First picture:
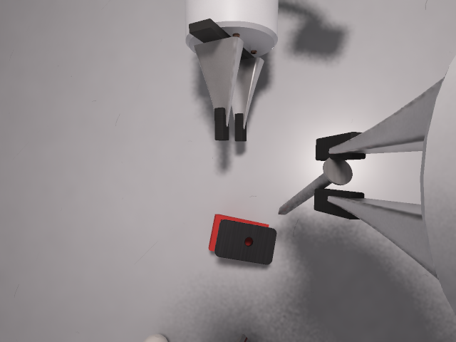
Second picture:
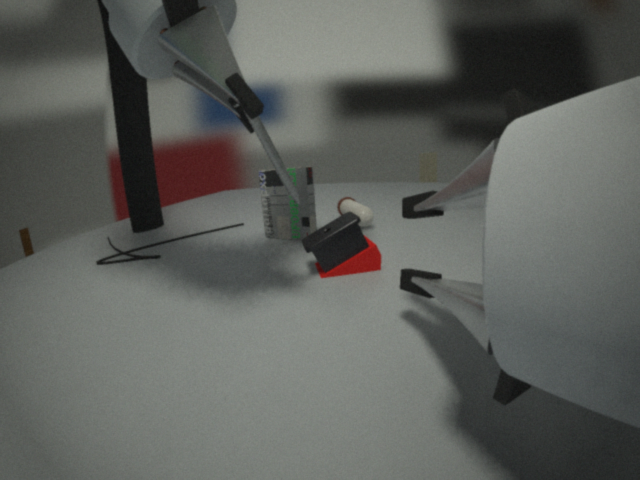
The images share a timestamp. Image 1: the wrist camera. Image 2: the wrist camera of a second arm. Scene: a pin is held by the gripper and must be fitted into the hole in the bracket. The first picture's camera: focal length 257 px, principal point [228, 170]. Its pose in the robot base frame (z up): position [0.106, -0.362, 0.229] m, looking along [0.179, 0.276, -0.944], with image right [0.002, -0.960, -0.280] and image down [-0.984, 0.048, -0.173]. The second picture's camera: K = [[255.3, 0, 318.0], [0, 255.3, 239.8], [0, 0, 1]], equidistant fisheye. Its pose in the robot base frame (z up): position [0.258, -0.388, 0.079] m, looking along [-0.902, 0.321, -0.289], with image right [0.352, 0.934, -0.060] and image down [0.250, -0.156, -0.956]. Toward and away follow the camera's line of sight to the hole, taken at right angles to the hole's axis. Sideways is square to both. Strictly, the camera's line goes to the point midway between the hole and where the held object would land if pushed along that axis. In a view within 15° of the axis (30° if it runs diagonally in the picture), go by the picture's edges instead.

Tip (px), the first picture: [278, 213]
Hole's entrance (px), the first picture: [249, 241]
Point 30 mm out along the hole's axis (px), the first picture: [260, 250]
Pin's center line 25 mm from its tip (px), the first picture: [294, 202]
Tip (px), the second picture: [299, 204]
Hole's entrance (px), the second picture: [326, 230]
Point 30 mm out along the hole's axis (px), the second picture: [306, 195]
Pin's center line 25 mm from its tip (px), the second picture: [281, 170]
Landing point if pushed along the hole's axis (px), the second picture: [324, 245]
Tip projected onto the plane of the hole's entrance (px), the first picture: [264, 210]
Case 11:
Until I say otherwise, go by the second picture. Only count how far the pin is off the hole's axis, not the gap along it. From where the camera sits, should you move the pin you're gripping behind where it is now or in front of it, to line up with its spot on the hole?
Behind
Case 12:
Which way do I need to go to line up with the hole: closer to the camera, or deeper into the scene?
Deeper into the scene.
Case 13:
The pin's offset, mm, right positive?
-6.9 mm
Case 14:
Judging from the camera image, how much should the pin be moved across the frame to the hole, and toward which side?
6.9 mm toward the right
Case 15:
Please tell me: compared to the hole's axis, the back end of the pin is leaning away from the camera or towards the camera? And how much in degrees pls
18 deg towards
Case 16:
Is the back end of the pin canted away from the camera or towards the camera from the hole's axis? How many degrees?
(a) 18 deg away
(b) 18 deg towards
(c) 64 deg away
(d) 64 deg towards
b
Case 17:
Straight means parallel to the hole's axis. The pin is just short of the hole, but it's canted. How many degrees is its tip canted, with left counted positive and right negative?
+3°
